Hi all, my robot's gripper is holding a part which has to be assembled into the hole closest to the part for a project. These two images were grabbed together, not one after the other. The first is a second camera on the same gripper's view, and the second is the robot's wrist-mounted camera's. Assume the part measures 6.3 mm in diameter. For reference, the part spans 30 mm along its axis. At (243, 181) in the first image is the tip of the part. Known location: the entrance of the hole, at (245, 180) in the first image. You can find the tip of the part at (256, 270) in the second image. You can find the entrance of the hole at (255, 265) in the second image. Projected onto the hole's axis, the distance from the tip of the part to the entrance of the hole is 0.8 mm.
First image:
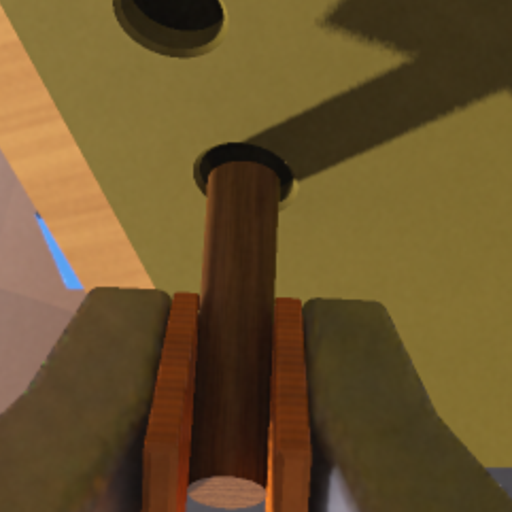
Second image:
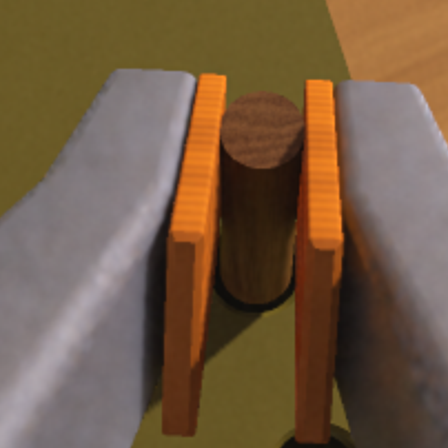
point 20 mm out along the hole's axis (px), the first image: (195, 359)
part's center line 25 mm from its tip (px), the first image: (229, 439)
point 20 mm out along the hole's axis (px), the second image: (298, 210)
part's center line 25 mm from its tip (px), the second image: (261, 155)
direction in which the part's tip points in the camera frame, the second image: [-0.03, 0.44, 0.90]
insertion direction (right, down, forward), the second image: [-0.19, 0.31, 0.93]
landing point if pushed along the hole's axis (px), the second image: (254, 272)
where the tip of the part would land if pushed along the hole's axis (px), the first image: (245, 175)
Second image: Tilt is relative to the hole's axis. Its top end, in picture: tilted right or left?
left
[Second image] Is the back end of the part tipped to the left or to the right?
left
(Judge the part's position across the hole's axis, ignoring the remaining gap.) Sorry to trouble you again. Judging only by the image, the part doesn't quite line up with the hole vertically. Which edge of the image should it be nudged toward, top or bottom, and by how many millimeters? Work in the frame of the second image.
Top, 0.7 mm
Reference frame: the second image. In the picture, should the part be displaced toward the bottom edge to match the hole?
No
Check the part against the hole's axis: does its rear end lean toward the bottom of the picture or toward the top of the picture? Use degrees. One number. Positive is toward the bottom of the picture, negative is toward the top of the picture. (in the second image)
-8
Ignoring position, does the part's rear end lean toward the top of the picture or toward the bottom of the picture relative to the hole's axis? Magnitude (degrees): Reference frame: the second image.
up, 8 degrees
